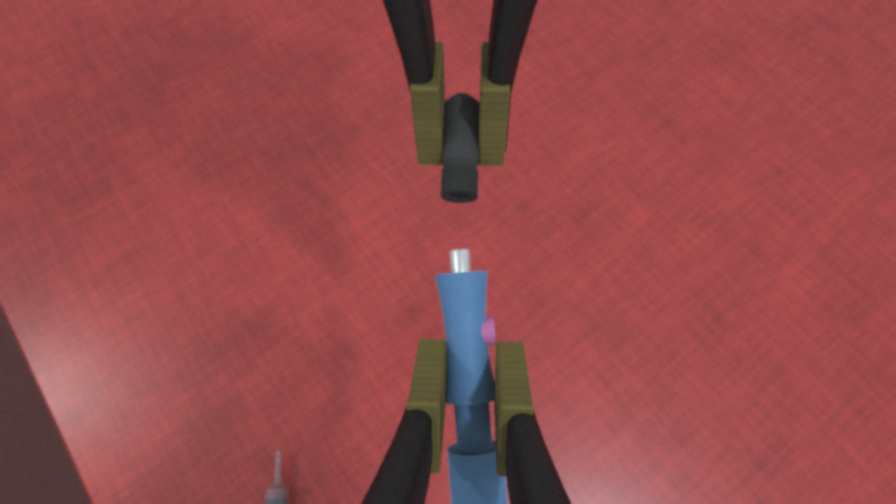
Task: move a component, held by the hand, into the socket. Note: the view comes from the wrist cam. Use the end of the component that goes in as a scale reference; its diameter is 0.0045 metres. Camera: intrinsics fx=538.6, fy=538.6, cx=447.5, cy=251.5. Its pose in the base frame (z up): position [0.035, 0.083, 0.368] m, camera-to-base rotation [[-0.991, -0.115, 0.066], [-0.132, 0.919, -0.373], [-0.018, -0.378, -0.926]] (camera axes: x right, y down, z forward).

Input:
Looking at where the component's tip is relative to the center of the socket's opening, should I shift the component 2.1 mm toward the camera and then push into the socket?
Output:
No. Swing the component's back end 6° left and 10° toward the camera, pivoting on its tip. Then make that move, and guide it straight in.

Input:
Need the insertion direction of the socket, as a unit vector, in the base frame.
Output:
[0.09, -0.99, 0.13]

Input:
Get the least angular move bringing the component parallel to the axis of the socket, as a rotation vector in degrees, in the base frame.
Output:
[10, 0, -6]

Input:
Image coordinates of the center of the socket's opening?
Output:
(459,196)

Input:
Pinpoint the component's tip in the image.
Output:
(459,250)

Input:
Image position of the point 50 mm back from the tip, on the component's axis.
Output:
(477,482)

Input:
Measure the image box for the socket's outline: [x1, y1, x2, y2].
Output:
[448, 193, 469, 200]

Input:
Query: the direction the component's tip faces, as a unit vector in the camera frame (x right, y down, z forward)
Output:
[-0.08, -0.99, 0.08]

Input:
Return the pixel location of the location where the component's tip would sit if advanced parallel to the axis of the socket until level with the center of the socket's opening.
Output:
(460,200)
